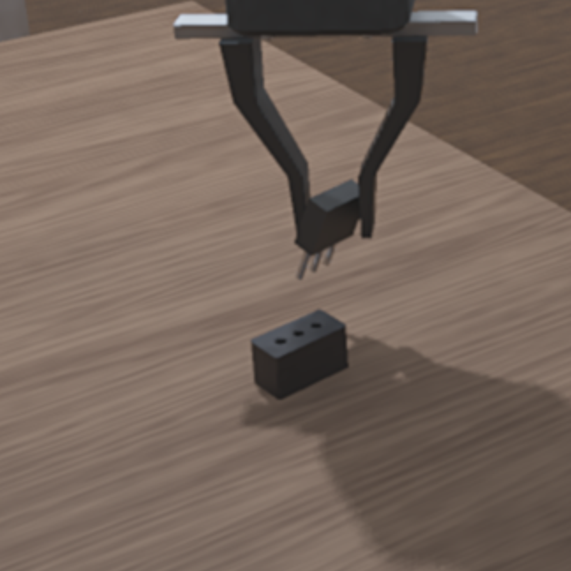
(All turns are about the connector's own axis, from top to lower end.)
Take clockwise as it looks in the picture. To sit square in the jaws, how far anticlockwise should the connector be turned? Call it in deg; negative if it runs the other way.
+33.3
